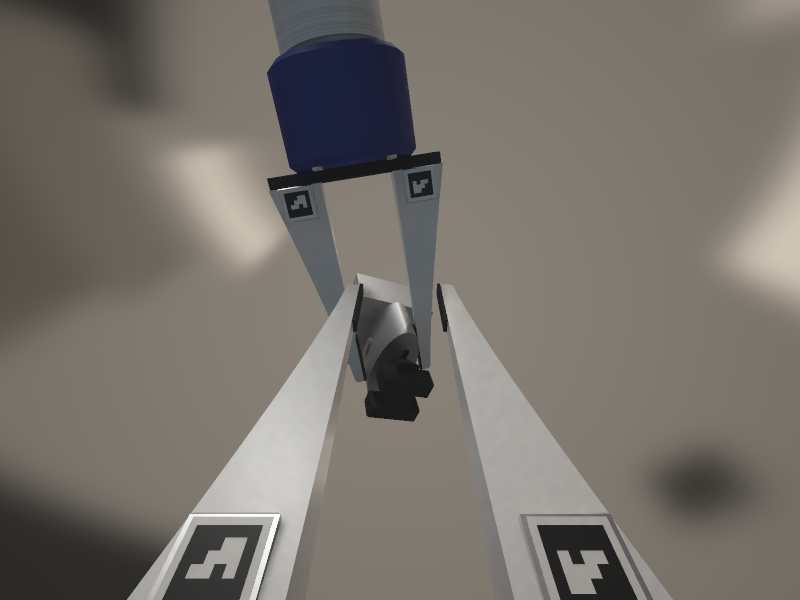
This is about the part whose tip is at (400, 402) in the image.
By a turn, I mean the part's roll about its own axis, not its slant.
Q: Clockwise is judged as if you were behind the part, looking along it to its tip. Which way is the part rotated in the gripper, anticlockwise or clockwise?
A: Anticlockwise
